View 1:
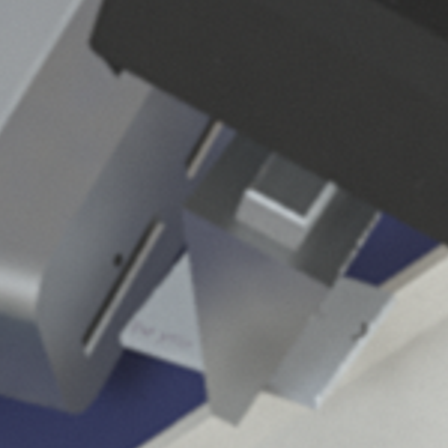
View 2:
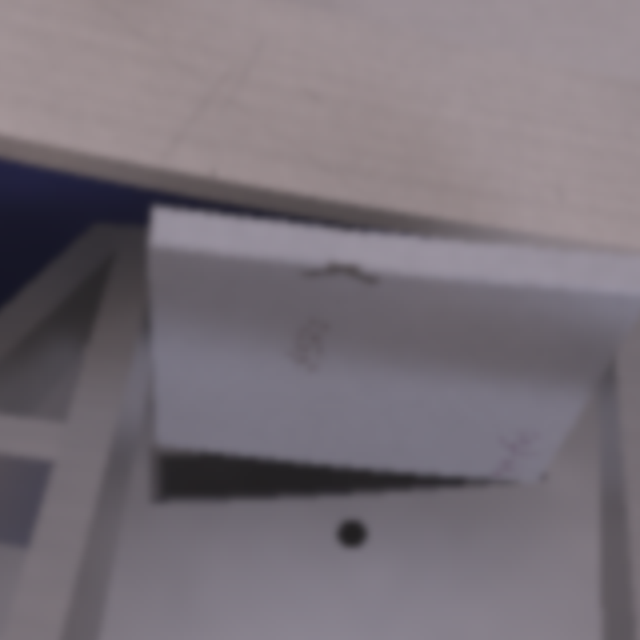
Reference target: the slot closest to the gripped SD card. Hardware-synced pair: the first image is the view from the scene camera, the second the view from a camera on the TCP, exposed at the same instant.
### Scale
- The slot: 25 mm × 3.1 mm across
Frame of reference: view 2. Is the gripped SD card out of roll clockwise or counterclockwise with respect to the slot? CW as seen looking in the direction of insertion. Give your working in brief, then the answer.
Across its leading end, its midline runs from (159, 430) to (537, 467)
Matched to the slot, that would run from (158, 456) to (536, 441)
So it's rolled about 9° clockwise
Final answer: clockwise
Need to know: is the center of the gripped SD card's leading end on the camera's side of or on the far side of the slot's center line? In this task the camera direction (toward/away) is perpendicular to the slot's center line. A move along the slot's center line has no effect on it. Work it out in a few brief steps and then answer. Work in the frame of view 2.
View 2: leading end at (349, 452), slot at (347, 465)
View 1: leading end at (162, 286), slot at (123, 280)
Let g be the gap along the axis, d the offset away from view 2's camera, and s the offset to the right in view 2
s ≈ 0.1 mm
In view 2 it looks 0.9 mm out along the axis: 0.27 g + 0.96 d = 0.9
In view 1 it looks 5.6 mm out along the axis: 0.91 g + 0.31 d - 0.26 s = 5.6
Solving: g = 6.5 mm, d = -0.9 mm
Final answer: camera's side
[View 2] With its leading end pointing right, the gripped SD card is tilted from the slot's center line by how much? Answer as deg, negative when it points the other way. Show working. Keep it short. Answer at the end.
Leading end at (349, 452)
30 mm back along its center line: (398, 269)
If it were straight, that would be at (357, 283)
The difference has a component of 40.8 px right
At about 20.85 px/mm, that's 40.8 / 20.85 = 2.0 mm
Its tail end leans asin(2.0 / 30) = 4° that way, so its leading end points left
Final answer: -4
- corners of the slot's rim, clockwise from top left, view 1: (157, 211), (161, 224), (88, 351), (83, 338)
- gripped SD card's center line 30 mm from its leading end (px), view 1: (344, 347)
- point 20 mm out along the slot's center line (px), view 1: (247, 311)
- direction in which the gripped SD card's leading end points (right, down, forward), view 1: [-0.93, -0.29, 0.23]
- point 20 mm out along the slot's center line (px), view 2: (351, 372)
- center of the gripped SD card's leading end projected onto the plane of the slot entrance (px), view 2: (348, 478)
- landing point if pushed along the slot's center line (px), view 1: (122, 276)
